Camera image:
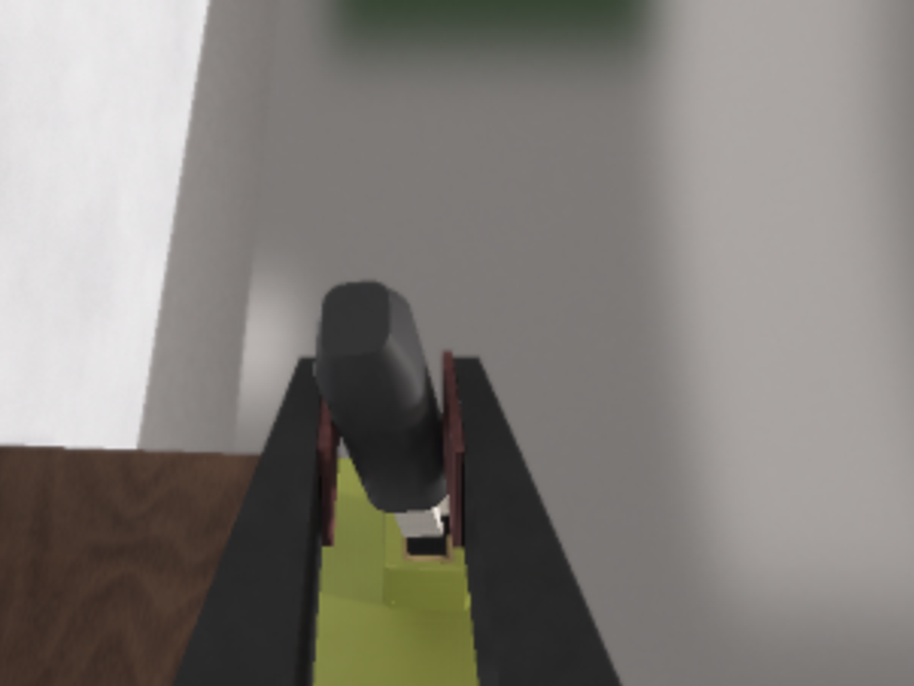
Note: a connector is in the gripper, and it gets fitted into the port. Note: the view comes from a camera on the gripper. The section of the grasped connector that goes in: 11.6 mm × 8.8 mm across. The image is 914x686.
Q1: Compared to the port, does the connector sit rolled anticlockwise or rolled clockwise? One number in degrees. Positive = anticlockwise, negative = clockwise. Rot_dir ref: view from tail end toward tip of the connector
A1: 1.9
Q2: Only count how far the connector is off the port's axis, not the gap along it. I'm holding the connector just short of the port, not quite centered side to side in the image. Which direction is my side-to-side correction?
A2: Rightward.
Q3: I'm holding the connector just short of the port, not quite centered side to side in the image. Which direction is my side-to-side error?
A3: Leftward.
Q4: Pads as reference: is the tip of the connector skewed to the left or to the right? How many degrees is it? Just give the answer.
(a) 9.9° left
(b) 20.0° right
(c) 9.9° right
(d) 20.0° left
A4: c
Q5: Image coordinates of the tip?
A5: (421, 500)
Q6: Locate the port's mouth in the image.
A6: (427, 518)
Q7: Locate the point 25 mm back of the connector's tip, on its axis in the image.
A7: (396, 430)
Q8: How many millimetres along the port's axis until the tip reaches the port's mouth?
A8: 7.1 mm
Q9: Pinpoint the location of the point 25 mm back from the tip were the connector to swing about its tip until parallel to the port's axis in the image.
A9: (423, 430)
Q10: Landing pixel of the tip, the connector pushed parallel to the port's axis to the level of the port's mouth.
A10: (420, 518)
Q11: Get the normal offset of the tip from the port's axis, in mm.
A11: 1.2
